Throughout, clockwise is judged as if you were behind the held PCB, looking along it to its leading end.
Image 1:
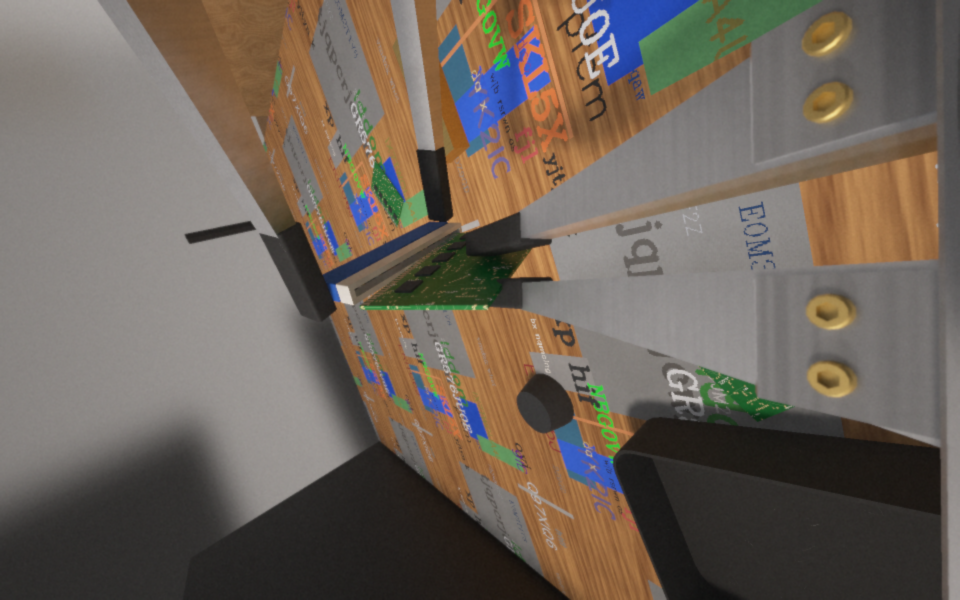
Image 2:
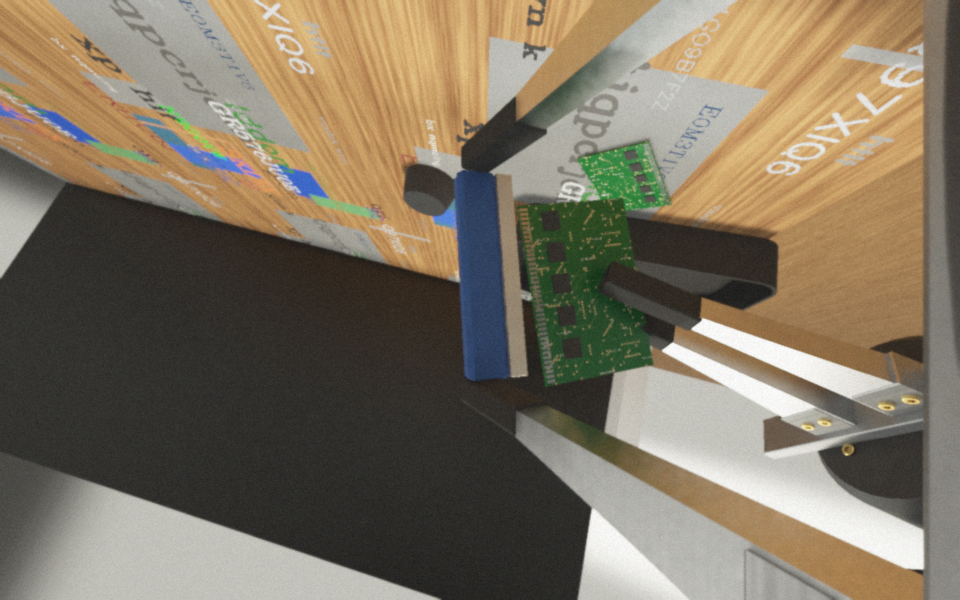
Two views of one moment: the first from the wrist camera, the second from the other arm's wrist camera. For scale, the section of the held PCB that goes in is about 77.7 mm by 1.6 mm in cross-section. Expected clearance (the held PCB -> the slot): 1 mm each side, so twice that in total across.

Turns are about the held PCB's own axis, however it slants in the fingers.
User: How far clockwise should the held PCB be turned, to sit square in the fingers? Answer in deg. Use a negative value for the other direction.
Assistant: +27
